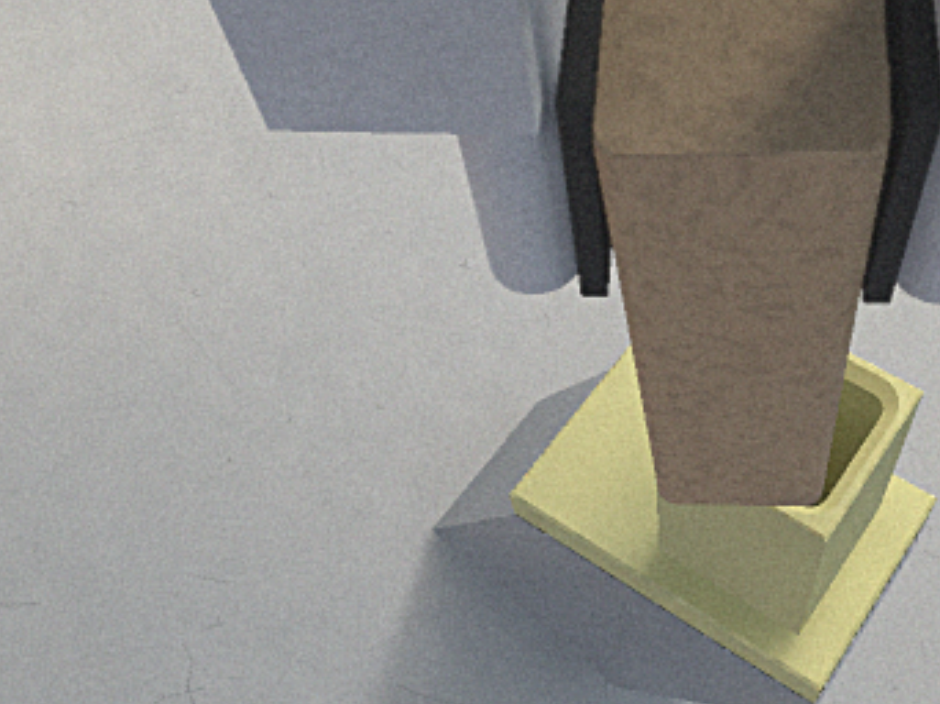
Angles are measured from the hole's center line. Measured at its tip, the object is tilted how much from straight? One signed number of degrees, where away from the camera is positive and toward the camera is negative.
+5°

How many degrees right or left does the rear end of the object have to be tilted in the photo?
2° right.

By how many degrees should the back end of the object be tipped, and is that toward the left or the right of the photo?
2°, toward the right.

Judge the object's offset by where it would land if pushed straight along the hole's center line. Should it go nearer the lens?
No

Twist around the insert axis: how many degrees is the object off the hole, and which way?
31°, counterclockwise

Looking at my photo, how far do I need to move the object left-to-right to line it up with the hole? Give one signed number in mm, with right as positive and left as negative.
+6 mm
